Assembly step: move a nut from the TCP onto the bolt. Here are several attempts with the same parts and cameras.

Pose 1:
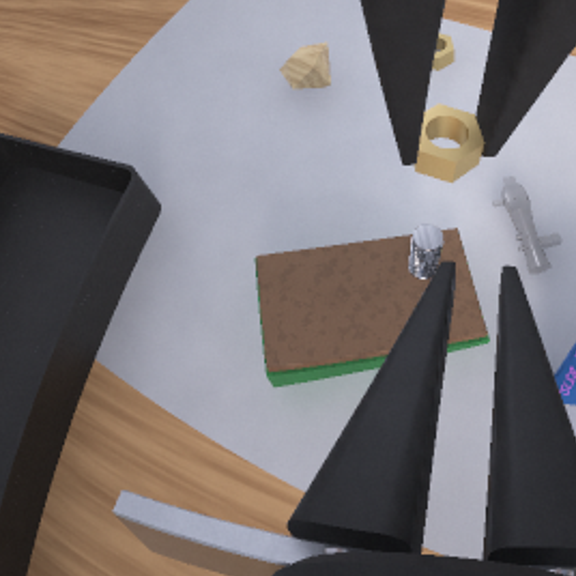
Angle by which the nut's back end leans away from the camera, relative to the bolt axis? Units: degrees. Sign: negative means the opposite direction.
0

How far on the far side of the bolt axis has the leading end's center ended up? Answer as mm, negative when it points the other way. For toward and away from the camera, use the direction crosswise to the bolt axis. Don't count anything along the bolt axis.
0.0

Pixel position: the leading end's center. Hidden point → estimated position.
(443,153)

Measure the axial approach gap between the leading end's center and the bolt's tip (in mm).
49.6 mm

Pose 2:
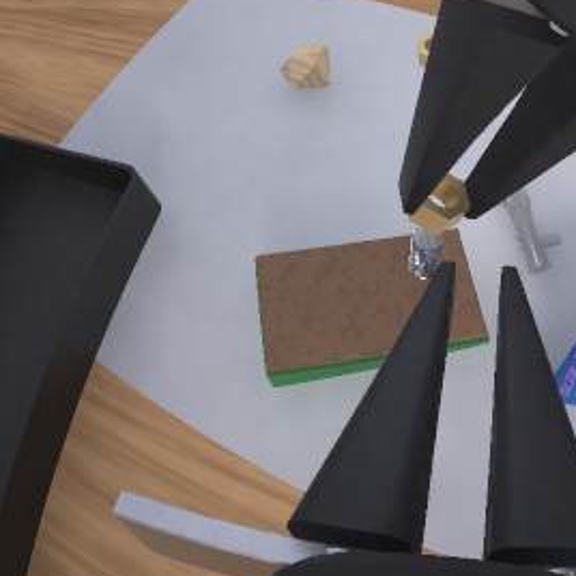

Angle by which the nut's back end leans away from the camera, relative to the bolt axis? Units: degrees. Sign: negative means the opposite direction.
+7

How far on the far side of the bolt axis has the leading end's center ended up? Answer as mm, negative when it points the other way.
+2.6

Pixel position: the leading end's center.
(430,208)

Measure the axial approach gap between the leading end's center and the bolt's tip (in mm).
14.7 mm

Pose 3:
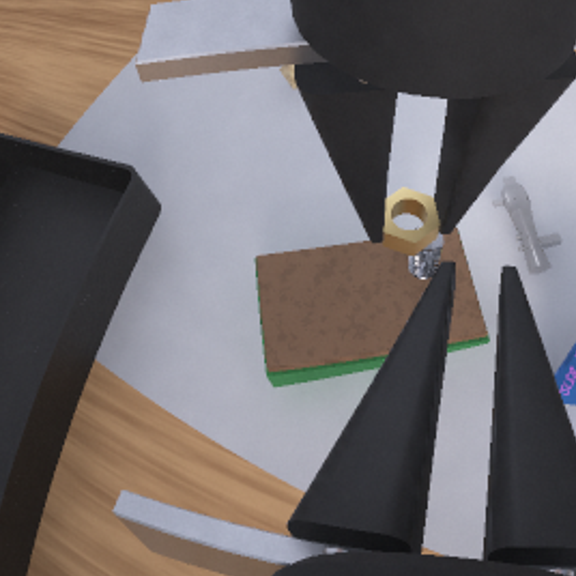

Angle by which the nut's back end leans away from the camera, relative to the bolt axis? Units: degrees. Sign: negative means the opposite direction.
-1

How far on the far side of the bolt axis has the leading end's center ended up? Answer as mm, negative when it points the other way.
-3.8

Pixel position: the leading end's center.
(407,228)

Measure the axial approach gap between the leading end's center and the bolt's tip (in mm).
9.6 mm

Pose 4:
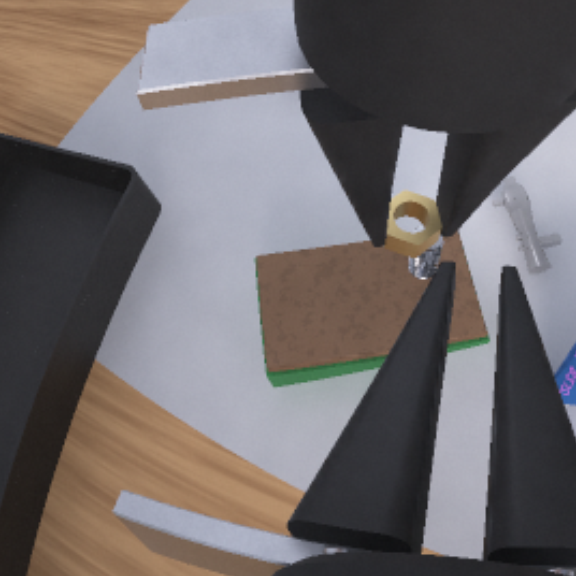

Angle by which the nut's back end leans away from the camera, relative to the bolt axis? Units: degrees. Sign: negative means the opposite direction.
0

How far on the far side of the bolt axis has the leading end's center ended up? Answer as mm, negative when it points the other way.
-4.1

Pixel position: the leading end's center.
(407,231)

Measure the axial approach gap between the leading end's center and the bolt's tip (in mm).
8.6 mm

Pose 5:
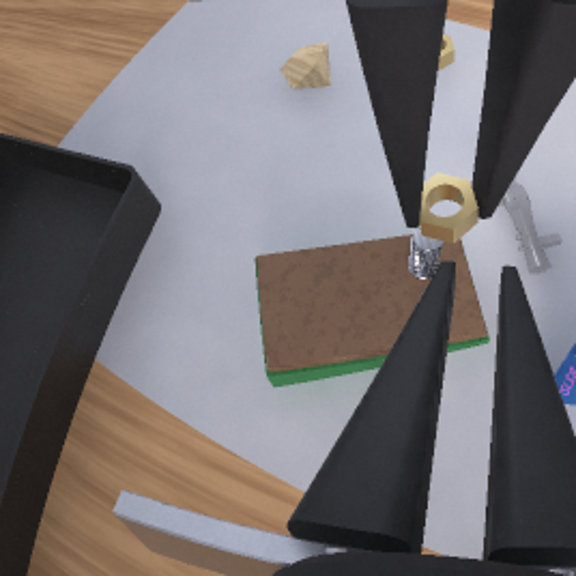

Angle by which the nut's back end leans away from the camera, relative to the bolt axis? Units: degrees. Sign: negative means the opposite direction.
-4

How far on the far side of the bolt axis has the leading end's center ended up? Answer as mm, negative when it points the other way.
-2.1

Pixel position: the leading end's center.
(446,215)

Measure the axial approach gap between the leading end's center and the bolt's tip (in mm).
19.7 mm

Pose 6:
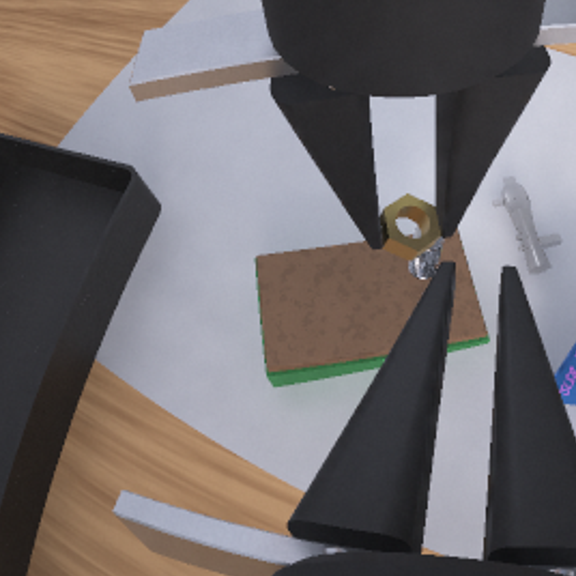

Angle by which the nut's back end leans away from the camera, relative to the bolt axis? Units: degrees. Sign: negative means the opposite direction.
-4

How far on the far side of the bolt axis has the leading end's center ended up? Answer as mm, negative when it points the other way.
-2.3

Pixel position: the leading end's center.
(405,233)

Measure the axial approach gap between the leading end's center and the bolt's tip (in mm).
3.9 mm

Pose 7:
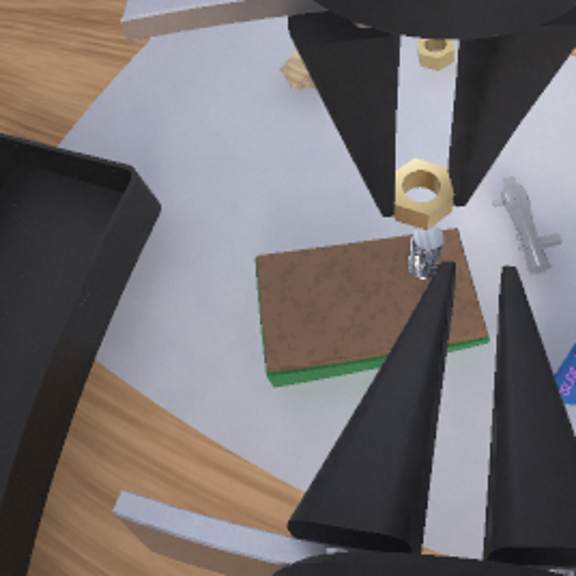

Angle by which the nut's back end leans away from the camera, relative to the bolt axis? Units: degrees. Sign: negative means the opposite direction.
-1

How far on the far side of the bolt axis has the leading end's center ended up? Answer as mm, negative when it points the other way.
-1.0

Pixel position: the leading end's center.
(420,202)

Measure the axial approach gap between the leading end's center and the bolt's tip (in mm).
23.1 mm

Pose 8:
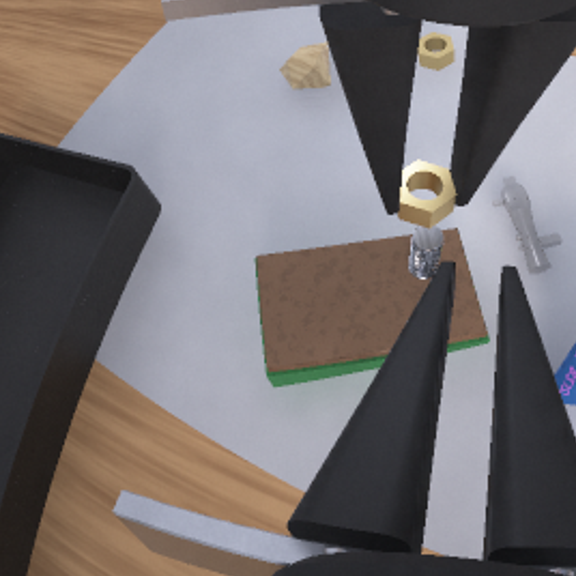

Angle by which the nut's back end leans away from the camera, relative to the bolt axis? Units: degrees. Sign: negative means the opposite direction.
+2

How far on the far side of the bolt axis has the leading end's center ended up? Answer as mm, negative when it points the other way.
+3.2

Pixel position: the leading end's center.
(422,203)

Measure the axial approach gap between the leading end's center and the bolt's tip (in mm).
16.8 mm
